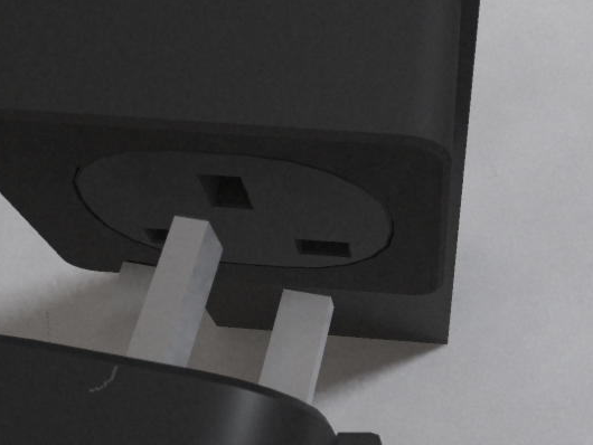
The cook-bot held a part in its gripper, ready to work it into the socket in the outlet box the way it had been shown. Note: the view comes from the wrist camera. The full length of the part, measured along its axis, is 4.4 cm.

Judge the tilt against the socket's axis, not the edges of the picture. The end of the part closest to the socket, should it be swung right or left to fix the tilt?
It should be swung left.
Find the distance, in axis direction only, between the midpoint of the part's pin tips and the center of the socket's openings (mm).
8.5 mm
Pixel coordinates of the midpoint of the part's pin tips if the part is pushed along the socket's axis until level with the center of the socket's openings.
x=227, y=191
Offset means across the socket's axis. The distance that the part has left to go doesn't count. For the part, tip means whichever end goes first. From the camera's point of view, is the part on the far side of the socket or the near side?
The near side
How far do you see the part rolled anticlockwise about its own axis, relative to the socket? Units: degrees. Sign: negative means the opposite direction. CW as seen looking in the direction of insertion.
1
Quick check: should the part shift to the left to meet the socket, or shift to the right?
It should shift to the right.
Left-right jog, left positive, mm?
-1.9 mm
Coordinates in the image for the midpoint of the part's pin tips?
x=214, y=253
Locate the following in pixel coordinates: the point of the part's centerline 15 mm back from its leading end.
x=176, y=374
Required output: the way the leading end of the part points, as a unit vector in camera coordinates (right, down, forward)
[0.18, -0.84, 0.51]
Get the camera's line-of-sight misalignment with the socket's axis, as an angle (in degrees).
68 degrees
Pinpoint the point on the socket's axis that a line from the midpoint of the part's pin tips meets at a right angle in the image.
x=225, y=275
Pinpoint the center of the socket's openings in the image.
x=236, y=216
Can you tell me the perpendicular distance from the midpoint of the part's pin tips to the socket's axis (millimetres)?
7.7 mm
